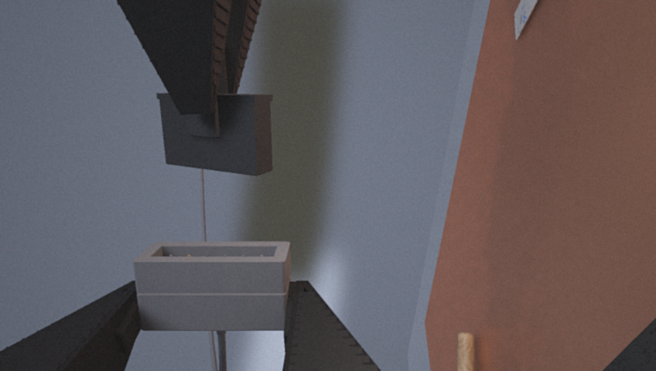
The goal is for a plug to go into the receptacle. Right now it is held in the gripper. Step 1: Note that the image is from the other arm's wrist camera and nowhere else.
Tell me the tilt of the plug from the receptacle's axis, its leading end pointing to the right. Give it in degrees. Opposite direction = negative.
+0.4
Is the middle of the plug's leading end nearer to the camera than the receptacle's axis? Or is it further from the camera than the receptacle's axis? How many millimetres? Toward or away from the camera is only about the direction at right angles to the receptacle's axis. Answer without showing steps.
further, 8.6 mm
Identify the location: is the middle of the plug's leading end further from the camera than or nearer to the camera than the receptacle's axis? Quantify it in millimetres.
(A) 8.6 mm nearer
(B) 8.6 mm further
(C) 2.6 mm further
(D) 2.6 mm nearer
B
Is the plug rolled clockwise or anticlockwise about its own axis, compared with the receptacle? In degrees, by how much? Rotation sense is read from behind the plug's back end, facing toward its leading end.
clockwise, 27.0°
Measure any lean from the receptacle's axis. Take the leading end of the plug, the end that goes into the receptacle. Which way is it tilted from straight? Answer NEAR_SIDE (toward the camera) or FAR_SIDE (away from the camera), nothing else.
FAR_SIDE
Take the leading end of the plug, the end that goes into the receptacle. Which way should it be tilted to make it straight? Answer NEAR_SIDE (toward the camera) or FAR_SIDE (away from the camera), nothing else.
NEAR_SIDE
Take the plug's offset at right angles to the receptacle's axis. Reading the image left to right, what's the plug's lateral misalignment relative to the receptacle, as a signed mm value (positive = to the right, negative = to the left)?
+2.3 mm
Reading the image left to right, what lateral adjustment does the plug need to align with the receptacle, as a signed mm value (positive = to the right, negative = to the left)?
-2.3 mm
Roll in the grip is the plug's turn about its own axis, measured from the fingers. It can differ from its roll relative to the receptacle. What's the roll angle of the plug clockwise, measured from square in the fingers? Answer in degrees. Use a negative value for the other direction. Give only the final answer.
+27.0
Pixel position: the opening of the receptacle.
x=215, y=251
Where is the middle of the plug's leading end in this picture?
x=217, y=167
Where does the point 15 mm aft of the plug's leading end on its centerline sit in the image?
x=214, y=122
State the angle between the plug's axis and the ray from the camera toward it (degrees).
78.1°
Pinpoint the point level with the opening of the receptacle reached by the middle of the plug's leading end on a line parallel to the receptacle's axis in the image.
x=222, y=241
